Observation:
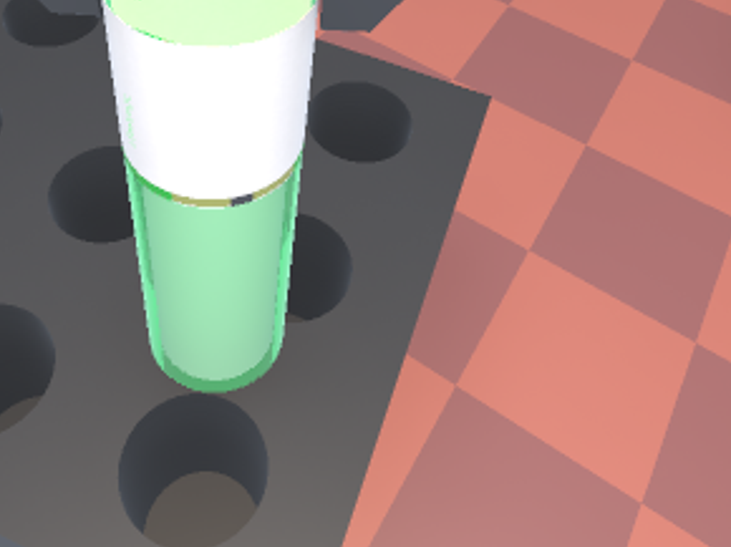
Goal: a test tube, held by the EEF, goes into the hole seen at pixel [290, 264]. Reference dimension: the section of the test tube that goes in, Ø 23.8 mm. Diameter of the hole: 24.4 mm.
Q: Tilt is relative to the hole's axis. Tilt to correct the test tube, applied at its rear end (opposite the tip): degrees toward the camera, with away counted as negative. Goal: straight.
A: 5°

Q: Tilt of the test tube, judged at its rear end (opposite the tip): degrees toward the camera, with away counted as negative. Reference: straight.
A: -5°

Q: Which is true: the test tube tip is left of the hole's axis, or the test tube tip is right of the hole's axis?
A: left

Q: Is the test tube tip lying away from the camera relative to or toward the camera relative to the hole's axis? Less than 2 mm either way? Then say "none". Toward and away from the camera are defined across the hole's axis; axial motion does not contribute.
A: toward

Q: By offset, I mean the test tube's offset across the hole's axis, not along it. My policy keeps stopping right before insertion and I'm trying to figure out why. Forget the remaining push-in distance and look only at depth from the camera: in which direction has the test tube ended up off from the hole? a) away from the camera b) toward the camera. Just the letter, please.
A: b

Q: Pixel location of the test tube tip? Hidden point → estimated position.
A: [217, 331]

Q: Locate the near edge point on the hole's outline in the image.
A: [289, 322]

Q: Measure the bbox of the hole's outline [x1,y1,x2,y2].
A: [228, 212, 352, 322]

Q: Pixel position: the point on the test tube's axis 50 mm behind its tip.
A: [214, 142]

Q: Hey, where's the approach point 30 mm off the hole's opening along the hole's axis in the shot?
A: [300, 174]

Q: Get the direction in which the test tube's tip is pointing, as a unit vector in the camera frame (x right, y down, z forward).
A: [-0.06, 0.70, 0.71]

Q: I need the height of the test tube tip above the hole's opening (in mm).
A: 2.3 mm

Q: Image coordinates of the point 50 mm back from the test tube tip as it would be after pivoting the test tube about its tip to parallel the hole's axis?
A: [210, 165]

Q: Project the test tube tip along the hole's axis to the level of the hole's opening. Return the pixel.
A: [217, 337]
